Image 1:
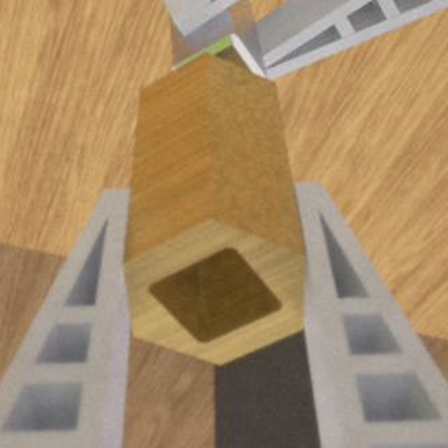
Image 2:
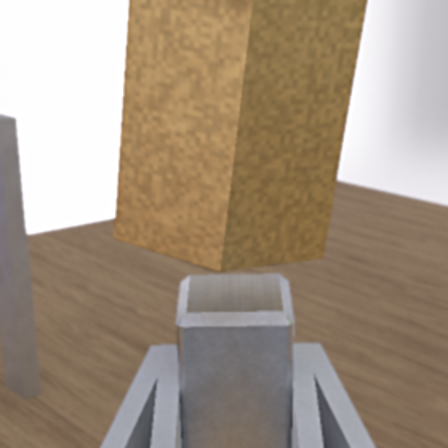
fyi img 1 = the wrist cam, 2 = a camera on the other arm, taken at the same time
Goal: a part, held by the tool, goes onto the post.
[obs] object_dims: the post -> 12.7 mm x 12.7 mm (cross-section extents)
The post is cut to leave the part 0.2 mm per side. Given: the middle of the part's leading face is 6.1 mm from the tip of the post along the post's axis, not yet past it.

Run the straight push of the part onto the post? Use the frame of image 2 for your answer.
No. Swing the part's back end 7° left, pivoting on its leading end. Move the part 1.7 mm right and 4.1 mm towards the camera. Then slide it straight on.

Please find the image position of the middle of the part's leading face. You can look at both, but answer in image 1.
(209,118)

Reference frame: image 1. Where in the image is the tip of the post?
(221,79)

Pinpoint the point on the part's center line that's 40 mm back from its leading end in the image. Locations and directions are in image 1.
(215,285)

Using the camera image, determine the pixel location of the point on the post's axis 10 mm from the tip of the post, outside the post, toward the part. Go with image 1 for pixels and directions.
(227,115)

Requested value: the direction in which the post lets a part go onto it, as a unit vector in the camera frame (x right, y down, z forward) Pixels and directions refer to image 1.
[-0.06, -0.68, 0.73]

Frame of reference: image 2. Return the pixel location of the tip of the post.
(234,292)

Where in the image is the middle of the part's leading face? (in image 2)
(217,228)

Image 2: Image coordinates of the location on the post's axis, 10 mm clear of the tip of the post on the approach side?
(233,206)

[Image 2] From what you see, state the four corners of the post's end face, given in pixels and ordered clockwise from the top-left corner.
(188,274), (279,273), (284,311), (185,313)

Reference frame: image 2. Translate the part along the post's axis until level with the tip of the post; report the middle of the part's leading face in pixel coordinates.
(219,278)

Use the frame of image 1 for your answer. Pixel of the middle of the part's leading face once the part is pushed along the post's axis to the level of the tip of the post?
(206,96)

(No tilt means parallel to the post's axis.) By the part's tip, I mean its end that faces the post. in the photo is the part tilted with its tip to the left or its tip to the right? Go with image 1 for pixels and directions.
right

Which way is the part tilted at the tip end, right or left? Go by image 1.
Right
